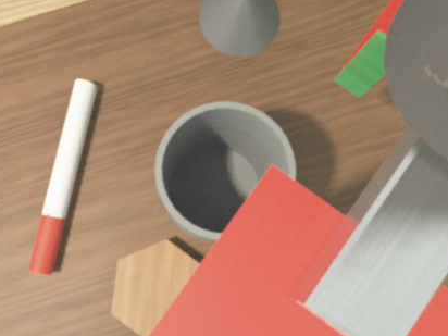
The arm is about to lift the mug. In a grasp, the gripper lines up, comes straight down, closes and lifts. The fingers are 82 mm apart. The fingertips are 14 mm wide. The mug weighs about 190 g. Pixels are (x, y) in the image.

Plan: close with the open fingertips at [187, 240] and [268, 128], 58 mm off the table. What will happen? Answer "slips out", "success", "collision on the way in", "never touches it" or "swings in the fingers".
success
